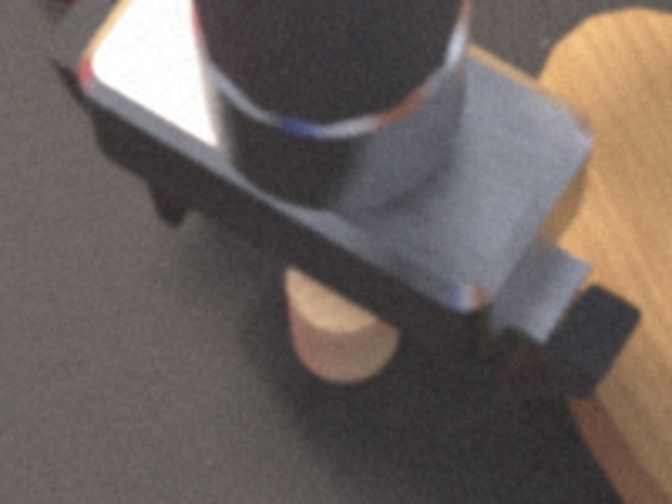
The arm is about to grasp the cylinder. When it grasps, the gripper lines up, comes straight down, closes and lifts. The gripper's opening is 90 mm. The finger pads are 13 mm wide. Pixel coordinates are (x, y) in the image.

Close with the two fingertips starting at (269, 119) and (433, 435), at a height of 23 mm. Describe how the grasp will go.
It's held firmly, and lifts cleanly.
